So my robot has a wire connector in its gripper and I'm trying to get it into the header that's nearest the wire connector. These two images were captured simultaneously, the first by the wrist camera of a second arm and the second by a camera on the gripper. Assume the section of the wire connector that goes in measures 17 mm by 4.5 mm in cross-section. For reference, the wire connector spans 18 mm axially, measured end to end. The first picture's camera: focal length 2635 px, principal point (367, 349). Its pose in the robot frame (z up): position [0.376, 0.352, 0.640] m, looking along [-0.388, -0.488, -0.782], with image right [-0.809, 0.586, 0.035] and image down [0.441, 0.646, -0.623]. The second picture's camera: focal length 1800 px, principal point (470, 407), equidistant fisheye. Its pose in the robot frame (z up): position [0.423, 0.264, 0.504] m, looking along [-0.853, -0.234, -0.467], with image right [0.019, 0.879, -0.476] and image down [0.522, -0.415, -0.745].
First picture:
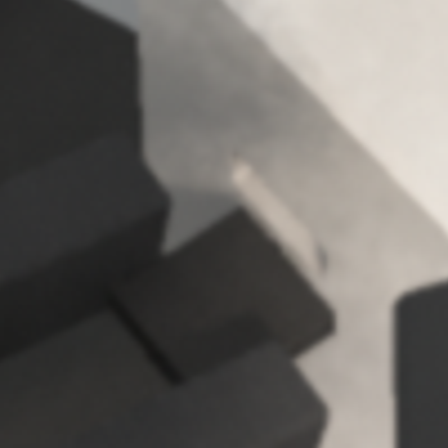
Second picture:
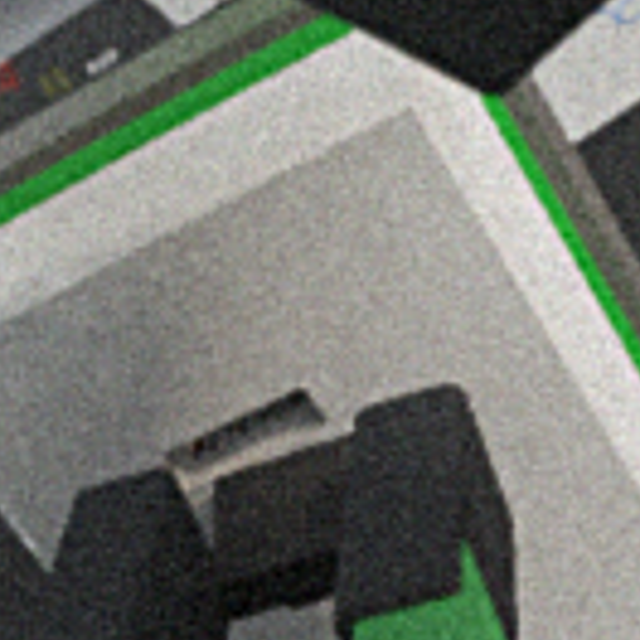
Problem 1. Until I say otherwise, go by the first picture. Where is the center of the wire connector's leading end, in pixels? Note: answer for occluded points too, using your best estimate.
(289, 268)
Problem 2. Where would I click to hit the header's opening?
(278, 215)
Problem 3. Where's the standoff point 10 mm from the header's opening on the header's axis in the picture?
(200, 254)
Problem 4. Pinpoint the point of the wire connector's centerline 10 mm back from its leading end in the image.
(215, 317)
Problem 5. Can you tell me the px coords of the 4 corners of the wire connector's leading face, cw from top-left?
(241, 203), (339, 314), (336, 333), (240, 223)
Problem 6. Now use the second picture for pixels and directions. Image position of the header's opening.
(243, 440)
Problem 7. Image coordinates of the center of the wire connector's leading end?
(295, 467)
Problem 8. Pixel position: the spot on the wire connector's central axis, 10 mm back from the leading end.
(299, 528)
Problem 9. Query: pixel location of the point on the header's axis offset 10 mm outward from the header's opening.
(234, 494)
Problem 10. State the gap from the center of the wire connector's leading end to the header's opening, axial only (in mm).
1
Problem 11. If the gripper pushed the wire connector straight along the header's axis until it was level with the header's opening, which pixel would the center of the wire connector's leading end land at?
(296, 463)
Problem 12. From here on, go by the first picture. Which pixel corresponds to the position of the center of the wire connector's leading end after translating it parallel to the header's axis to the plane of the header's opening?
(295, 264)
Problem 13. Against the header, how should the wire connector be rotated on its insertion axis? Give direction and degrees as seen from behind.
Anticlockwise 10°
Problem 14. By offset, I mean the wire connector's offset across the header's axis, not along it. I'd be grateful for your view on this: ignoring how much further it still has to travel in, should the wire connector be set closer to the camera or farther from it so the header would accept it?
closer
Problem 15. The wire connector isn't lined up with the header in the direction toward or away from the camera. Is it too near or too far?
Too far
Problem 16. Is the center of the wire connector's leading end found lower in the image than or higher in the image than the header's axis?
Lower
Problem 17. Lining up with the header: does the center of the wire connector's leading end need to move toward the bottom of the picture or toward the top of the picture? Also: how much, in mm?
6 mm up
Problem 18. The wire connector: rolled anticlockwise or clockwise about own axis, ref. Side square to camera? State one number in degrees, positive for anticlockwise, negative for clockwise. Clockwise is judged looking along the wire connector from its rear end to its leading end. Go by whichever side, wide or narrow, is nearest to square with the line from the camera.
22
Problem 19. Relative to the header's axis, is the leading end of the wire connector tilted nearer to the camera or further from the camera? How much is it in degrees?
3° nearer
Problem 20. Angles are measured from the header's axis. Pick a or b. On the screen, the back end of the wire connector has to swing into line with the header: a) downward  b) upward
b
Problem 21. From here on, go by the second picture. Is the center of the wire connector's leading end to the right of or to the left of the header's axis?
Right
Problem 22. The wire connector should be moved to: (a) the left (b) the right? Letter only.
a
